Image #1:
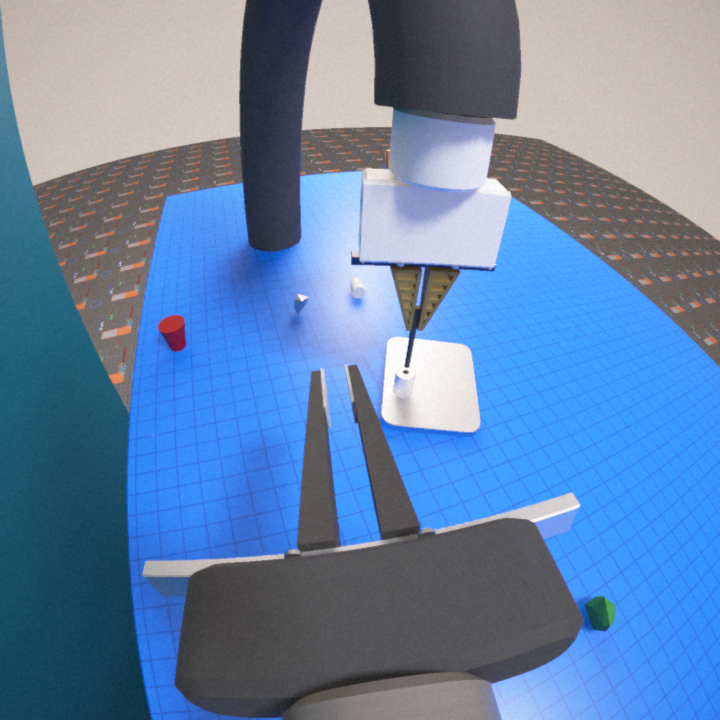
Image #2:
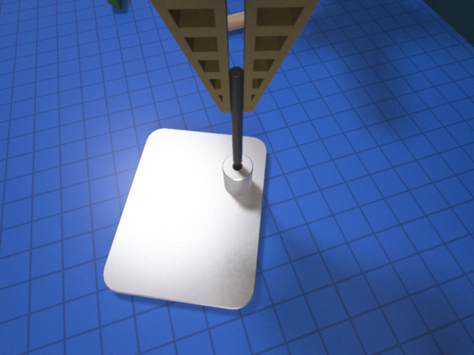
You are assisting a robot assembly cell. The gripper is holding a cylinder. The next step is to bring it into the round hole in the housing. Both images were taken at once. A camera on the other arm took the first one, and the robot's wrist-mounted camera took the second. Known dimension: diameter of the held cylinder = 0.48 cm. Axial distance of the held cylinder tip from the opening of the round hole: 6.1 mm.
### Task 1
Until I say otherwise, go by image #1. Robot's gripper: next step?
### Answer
It's lined up and straight, so slide it straight in.
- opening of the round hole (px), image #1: (405, 371)
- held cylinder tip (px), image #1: (406, 366)
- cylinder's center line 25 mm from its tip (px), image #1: (411, 342)
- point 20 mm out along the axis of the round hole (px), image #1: (409, 353)
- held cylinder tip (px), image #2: (237, 160)
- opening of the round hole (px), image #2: (237, 166)
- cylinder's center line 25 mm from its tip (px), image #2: (237, 131)
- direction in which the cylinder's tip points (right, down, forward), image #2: [0.01, 0.45, 0.89]
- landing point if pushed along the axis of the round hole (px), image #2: (237, 166)
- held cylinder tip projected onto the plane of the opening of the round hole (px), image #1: (405, 371)
